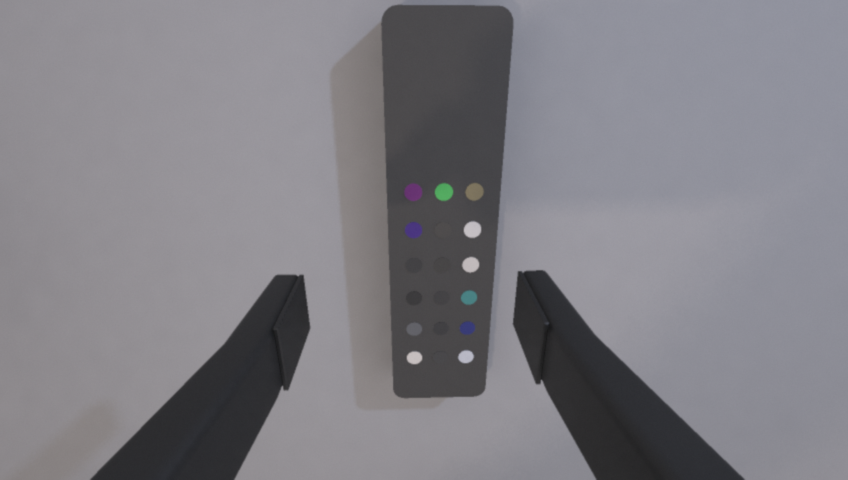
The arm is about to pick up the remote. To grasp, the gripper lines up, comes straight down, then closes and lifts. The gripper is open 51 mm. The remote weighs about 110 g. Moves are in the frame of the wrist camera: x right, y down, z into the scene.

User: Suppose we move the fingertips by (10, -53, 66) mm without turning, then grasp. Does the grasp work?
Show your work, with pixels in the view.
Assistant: Open fingertips: (377, 143) and (505, 142)
Their height above the table: 7 mm
Way in: clear.
The fingers overlap it by 11 mm from their tips.
Width at the pads: 44 mm
Once gripped, the pads press on it head-on.
Weight: about 110 g
Center of mass: (441, 230), 37 mm horizontally from the middle of where it's gripped
The pads can hold that.
Answer: Yes

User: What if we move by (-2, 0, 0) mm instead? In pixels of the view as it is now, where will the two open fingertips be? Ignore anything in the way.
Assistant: (300, 301) and (507, 298)

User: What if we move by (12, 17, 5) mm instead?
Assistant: (357, 367) and (555, 362)
